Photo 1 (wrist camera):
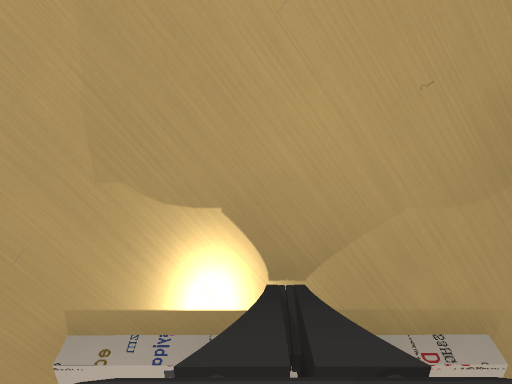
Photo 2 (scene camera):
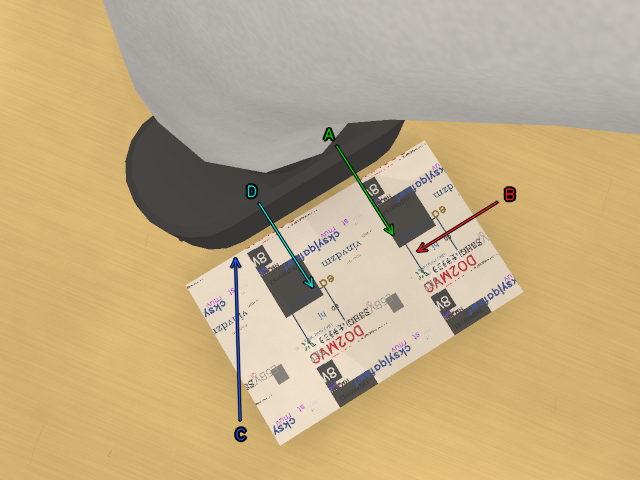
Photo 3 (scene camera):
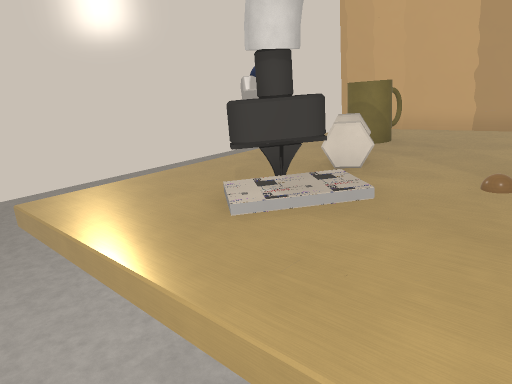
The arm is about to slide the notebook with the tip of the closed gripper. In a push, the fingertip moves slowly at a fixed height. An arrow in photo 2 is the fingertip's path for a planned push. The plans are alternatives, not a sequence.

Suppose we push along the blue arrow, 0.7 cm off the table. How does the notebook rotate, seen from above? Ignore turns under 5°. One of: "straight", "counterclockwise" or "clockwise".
clockwise

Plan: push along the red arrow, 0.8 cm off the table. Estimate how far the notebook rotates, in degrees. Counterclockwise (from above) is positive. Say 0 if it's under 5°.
0
